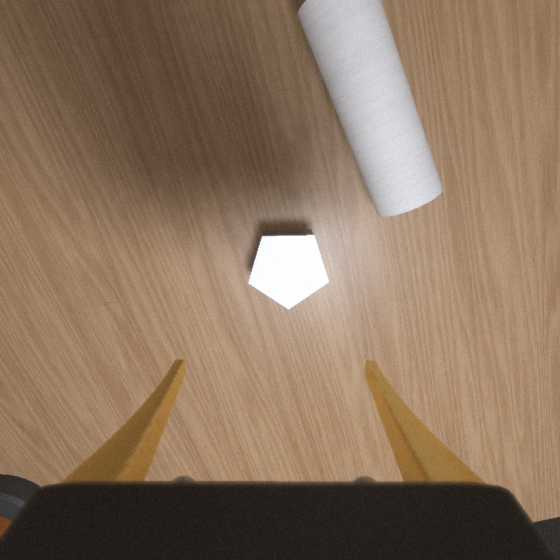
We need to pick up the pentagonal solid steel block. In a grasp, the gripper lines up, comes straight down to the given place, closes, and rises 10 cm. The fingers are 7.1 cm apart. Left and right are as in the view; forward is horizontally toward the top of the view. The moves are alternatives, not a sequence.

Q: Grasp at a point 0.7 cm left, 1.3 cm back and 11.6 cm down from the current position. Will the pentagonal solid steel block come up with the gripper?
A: No

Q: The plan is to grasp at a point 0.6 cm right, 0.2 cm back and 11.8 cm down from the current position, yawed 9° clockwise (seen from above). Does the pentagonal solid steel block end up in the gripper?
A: Yes.

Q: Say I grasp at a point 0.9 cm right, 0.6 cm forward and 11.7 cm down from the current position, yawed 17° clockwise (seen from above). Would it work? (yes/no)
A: yes

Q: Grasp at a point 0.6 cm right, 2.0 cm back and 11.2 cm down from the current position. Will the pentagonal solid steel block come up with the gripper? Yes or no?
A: No

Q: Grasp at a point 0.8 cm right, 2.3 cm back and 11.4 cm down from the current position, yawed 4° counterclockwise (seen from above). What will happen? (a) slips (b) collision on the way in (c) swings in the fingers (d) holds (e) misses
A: a

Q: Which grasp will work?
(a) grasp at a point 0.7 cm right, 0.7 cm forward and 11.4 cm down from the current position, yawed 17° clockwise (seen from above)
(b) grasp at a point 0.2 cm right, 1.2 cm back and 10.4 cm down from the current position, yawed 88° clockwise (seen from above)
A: (a)

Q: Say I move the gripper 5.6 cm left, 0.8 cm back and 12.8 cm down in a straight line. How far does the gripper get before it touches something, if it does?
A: About 11.3 cm

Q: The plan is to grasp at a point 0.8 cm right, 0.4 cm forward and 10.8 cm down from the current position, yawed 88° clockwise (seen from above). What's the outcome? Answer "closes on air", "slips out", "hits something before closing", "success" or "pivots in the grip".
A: success
